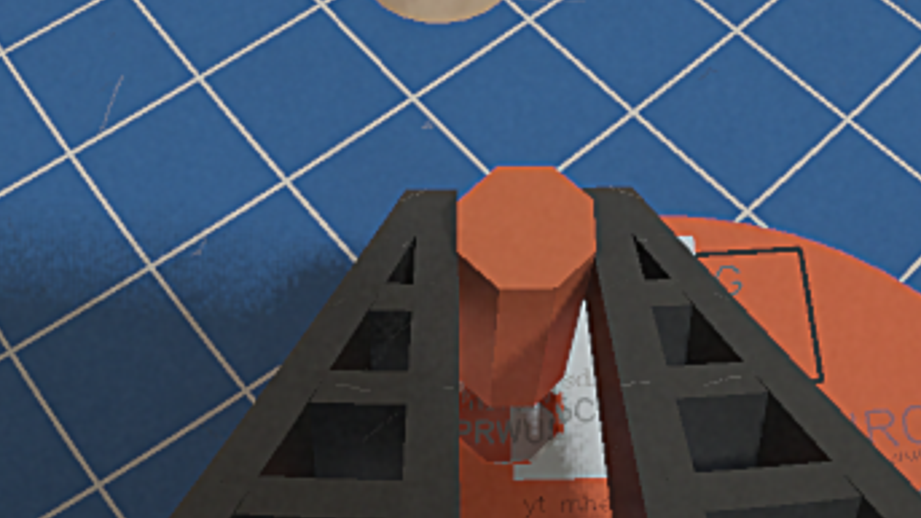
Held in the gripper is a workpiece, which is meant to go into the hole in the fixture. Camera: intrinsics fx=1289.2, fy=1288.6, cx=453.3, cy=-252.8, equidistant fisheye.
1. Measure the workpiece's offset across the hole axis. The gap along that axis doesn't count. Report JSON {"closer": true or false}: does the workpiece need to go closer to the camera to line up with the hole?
{"closer": true}
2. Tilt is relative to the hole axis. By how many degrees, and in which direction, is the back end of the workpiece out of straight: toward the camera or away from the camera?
4°, toward the camera
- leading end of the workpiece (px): [510, 357]
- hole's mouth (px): [506, 412]
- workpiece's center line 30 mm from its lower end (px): [524, 243]
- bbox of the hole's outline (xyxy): [455, 367, 558, 459]
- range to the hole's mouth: 14.3 cm
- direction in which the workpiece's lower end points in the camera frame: [0.00, 0.71, 0.71]
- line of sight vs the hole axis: 20°
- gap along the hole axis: 1.21 cm
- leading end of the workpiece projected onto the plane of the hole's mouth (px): [506, 399]
